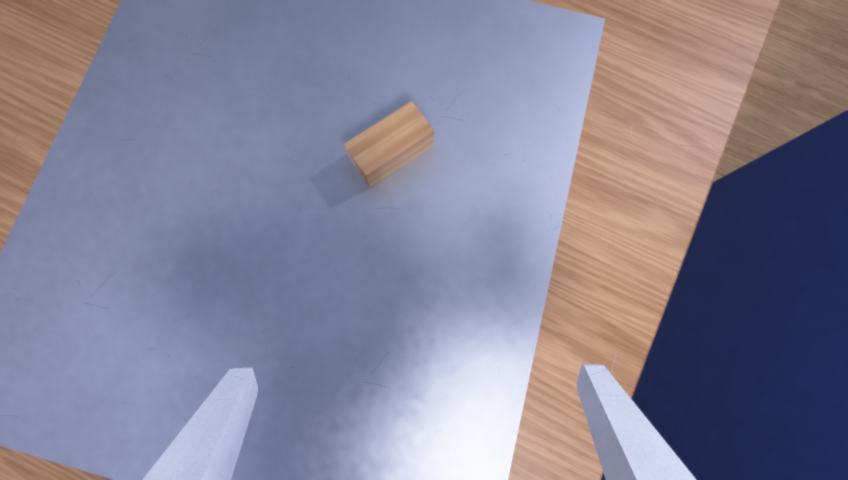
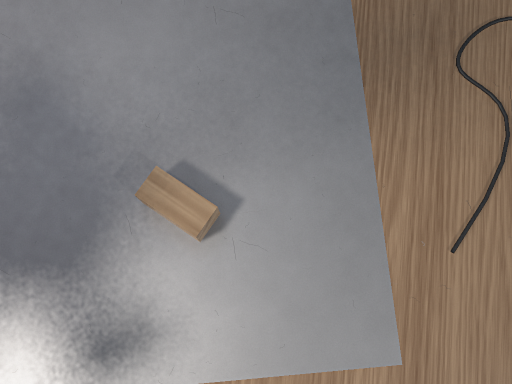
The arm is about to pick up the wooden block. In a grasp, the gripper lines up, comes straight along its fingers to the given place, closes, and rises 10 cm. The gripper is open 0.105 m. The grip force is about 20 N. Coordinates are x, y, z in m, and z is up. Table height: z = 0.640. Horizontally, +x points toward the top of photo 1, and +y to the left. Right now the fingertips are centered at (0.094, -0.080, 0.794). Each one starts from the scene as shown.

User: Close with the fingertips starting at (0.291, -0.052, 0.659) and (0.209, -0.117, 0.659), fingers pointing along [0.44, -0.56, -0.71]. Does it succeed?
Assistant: Yes.

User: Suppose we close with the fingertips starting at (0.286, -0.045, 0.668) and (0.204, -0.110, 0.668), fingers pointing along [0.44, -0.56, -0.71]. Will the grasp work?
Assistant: Yes

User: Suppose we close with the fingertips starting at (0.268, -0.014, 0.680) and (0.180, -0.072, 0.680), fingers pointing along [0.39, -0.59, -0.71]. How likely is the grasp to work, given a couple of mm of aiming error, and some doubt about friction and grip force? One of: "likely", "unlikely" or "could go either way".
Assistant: unlikely

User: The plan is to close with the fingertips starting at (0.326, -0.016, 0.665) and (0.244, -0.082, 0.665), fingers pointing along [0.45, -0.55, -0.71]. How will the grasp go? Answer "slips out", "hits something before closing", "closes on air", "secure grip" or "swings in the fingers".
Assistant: hits something before closing

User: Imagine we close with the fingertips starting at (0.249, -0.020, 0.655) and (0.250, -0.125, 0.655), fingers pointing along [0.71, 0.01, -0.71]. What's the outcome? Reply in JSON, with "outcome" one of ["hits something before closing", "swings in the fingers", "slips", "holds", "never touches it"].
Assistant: {"outcome": "holds"}

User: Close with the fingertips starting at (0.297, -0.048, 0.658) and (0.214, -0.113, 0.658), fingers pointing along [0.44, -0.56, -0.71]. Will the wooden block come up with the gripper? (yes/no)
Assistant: yes

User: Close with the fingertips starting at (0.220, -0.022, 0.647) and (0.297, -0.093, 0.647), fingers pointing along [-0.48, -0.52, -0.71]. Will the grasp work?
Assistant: No

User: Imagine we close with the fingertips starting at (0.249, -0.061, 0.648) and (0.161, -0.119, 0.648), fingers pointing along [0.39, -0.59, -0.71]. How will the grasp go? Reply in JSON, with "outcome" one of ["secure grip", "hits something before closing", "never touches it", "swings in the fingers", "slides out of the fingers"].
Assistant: {"outcome": "hits something before closing"}

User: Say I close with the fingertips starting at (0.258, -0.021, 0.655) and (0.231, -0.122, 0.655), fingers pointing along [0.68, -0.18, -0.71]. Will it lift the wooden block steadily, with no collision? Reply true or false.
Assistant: true

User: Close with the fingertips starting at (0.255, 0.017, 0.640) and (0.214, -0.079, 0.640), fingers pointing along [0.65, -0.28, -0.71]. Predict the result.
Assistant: A finger hits the table on the way in.
